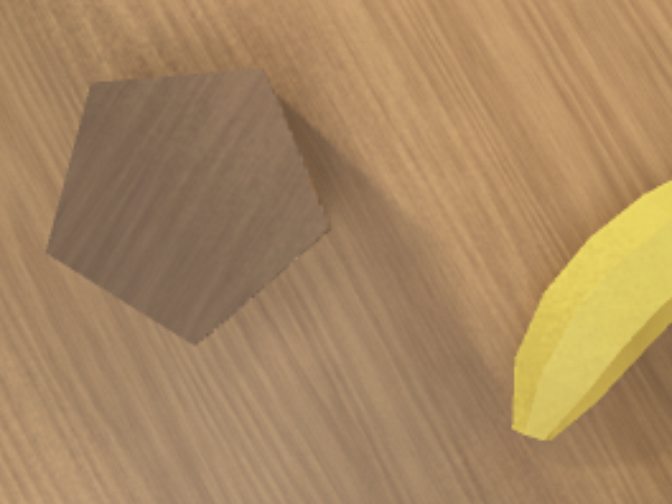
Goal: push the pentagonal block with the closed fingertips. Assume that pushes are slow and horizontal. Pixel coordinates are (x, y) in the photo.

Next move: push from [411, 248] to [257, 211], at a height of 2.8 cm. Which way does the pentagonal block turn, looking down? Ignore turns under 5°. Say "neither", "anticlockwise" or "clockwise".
neither

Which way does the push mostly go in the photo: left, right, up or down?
left
